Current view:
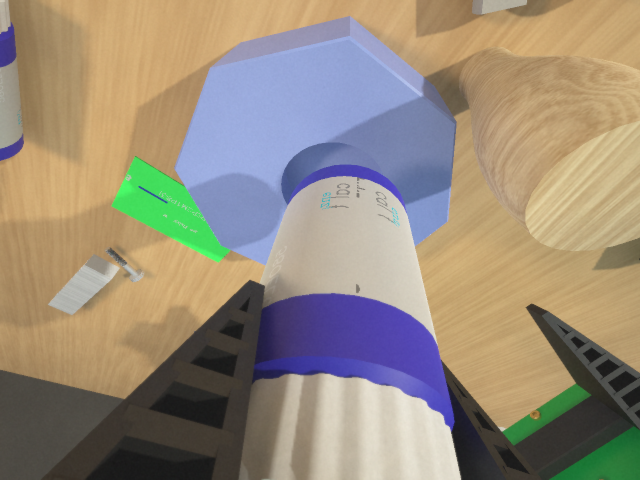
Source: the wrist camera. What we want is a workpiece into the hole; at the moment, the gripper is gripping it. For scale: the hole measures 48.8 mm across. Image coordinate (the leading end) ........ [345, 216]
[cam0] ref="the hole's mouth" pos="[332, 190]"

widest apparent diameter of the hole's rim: 104 px
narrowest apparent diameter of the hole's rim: 86 px
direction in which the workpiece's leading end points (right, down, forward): [0.10, -0.59, 0.80]
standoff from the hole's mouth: 34 mm
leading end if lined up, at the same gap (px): [328, 240]
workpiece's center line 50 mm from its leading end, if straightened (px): [343, 349]
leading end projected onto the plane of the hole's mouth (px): [346, 167]
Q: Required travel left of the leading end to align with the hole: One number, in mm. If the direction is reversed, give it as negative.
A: 6
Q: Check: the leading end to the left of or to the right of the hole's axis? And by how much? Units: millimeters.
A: right, 6 mm
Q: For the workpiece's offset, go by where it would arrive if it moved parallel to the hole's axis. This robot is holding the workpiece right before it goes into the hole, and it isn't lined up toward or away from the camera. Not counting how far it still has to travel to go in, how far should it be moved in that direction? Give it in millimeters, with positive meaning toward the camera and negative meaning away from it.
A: -13 mm
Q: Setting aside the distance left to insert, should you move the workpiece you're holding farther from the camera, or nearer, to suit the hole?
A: Farther
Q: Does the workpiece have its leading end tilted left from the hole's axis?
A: no
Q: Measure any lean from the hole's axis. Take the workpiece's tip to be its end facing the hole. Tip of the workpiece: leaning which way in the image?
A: Right
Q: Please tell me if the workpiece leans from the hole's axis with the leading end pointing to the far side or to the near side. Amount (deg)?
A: far side, 6°
